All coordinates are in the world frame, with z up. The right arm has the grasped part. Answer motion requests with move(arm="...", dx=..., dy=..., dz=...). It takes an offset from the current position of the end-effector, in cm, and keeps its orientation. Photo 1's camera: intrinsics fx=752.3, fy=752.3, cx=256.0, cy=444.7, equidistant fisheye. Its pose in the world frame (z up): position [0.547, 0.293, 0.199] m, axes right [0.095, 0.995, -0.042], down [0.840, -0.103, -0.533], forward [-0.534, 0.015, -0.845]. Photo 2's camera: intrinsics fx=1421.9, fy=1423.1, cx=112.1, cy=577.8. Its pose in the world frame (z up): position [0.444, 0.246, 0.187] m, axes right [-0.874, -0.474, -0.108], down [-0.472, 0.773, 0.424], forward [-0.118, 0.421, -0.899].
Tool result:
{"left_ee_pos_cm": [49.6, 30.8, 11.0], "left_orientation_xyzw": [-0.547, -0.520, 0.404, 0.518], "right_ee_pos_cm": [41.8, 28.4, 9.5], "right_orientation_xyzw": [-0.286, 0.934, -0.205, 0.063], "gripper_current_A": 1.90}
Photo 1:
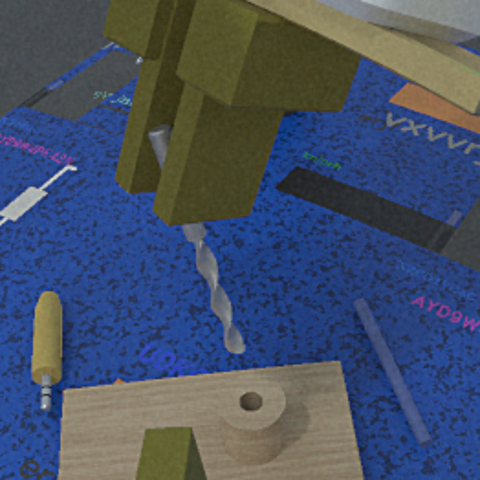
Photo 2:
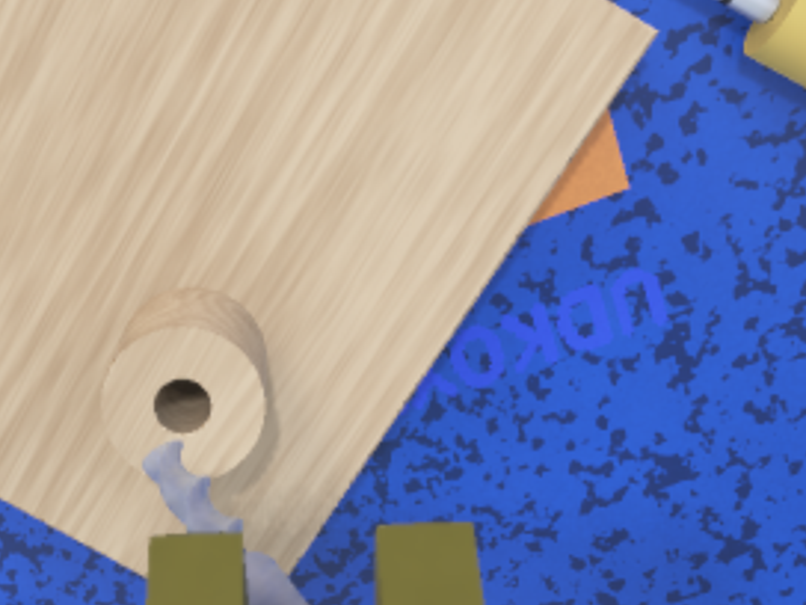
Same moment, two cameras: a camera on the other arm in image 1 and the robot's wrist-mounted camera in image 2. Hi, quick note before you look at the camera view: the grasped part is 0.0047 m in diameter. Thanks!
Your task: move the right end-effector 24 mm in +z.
move(arm="right", dx=0.0, dy=0.0, dz=2.4)
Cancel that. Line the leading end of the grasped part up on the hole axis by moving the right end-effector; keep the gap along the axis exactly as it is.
move(arm="right", dx=-0.2, dy=0.3, dz=0.0)
